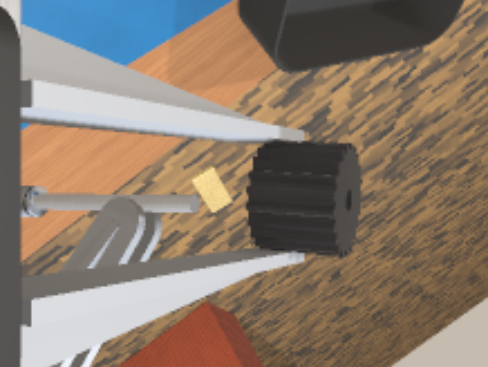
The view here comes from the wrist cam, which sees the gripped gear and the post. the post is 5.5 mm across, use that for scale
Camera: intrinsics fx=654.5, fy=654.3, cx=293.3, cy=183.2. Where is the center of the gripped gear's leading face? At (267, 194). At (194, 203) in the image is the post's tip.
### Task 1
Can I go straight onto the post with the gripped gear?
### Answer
No. Swing the gripped gear's rear end 3 deg toward the top of the picture and 7 deg toward the viewer, pivoting on its leading end. Shift the gripped gear 3.0 mm toward the bottom of the picture and 2.7 mm away from the viewer. Then push it straight on.

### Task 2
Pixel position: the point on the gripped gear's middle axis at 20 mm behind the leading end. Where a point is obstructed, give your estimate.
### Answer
(335, 199)

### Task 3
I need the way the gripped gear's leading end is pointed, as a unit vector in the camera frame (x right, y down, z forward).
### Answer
[-0.94, -0.06, 0.32]

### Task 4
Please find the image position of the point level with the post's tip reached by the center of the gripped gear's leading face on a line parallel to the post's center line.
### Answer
(190, 193)

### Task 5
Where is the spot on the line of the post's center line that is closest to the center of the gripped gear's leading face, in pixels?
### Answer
(271, 205)

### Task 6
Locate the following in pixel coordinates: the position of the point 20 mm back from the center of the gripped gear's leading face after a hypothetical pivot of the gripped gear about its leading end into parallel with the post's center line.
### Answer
(332, 195)
